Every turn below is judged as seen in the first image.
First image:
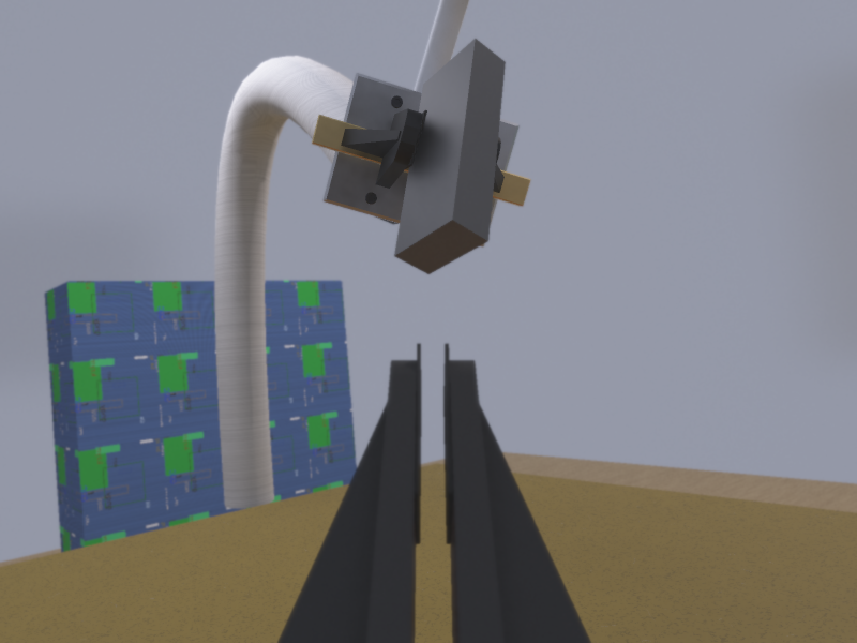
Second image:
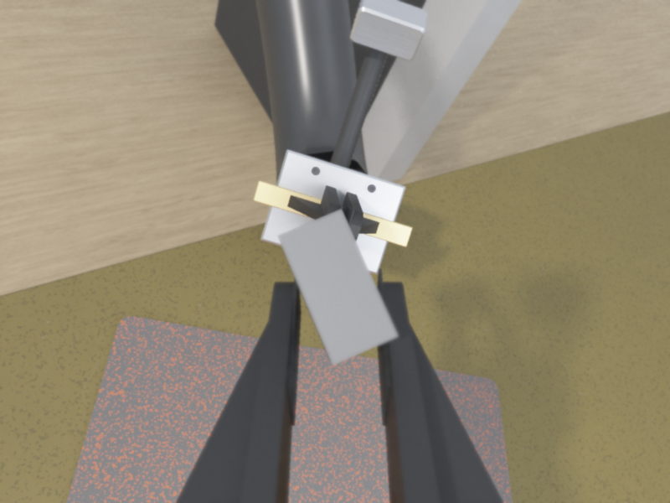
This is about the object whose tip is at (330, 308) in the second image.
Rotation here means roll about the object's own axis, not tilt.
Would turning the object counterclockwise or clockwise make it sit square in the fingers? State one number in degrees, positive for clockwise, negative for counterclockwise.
-23.5
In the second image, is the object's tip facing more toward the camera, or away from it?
away
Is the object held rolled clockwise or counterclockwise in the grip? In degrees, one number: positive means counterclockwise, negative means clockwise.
-23.5
